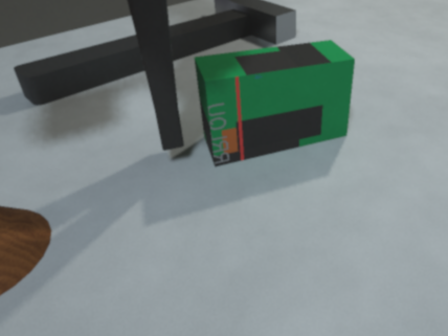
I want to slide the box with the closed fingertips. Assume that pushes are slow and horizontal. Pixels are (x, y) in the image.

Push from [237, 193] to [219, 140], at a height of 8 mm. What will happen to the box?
It slides, and turns clockwise by about 30° (seen from above).
